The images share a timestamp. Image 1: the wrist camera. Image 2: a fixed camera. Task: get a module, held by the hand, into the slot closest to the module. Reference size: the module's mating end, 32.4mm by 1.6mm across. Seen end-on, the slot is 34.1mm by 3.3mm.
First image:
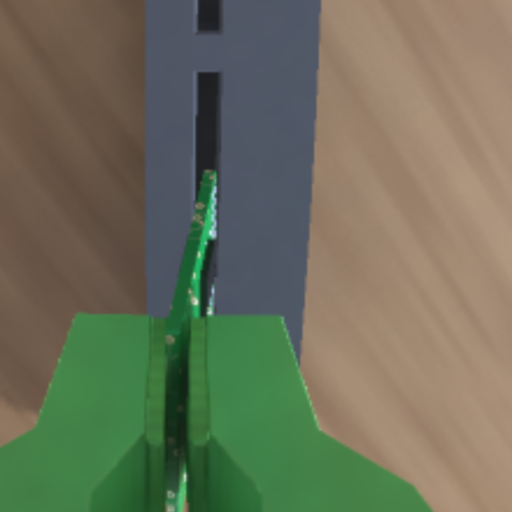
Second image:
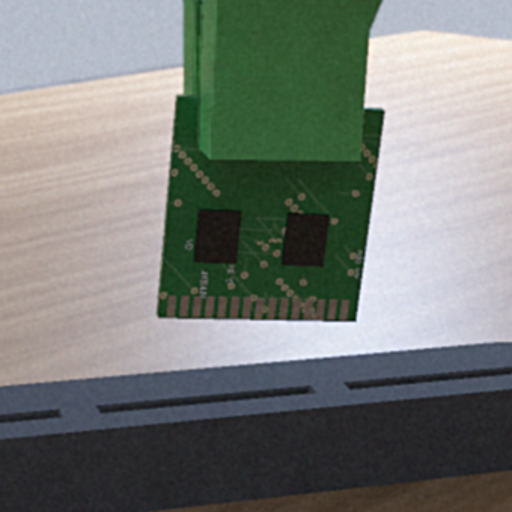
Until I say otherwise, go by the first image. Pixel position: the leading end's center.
(208, 266)

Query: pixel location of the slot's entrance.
(206, 178)

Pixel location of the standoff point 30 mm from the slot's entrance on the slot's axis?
(211, 272)

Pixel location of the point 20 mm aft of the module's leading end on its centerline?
(190, 353)

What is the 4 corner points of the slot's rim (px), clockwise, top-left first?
(196, 73), (219, 73), (214, 274), (193, 274)

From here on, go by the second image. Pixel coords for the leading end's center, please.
(258, 319)

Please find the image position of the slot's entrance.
(207, 399)

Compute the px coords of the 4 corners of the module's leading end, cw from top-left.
(155, 314), (353, 319), (356, 323), (157, 318)

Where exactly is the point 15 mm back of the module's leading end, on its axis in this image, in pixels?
(268, 231)

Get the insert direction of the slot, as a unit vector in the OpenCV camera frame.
[-0.02, 0.95, 0.32]

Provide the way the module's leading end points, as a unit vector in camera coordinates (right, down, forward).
[-0.16, 0.90, 0.40]

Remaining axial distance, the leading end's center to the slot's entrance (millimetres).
13 mm

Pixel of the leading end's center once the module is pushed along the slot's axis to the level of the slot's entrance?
(260, 393)

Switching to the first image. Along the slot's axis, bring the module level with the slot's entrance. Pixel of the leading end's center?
(206, 228)

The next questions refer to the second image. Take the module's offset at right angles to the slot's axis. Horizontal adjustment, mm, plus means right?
-8 mm

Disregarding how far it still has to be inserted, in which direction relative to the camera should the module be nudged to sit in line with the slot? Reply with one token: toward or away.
toward

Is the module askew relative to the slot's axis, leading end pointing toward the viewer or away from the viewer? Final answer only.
Away

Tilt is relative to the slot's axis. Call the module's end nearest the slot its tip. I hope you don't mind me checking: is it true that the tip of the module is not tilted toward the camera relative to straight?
Yes

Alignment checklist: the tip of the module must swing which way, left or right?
right

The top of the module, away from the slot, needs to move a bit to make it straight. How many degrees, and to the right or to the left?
7° to the left

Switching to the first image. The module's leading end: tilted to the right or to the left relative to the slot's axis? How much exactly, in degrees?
8° right

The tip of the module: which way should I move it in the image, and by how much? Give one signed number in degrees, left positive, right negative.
8°

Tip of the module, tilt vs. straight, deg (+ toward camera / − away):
6°
